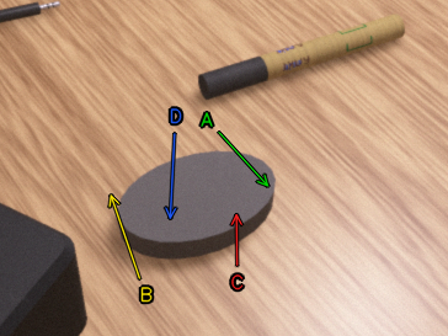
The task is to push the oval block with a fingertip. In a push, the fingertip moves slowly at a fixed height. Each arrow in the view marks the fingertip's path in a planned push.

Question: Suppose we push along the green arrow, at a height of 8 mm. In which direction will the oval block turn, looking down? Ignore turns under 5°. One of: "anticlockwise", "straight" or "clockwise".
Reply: clockwise
